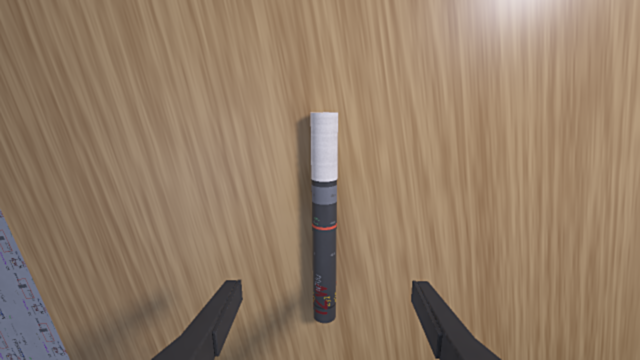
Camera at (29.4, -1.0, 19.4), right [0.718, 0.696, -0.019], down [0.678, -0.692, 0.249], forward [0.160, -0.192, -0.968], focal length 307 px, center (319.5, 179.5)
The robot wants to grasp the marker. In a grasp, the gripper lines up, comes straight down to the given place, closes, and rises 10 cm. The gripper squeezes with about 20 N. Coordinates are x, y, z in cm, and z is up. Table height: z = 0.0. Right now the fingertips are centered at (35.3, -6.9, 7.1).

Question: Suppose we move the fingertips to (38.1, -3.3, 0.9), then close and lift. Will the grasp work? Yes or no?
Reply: No
